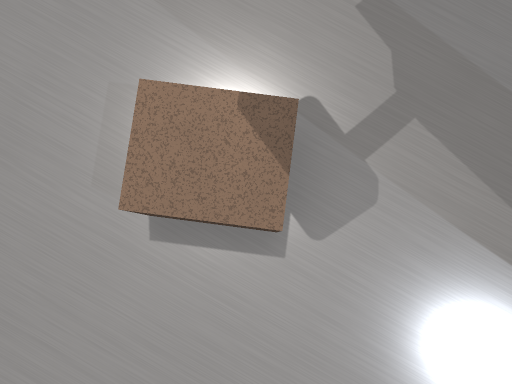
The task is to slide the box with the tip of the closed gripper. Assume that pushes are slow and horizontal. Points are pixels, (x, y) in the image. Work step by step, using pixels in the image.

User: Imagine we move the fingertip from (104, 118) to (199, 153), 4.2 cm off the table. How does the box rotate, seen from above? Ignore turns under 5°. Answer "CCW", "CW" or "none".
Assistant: Center of mass: (215, 163)
Looking along the push, its line passes 0.1 cm left of the center of mass.
That leaves almost no lever to turn it.
Answer: none
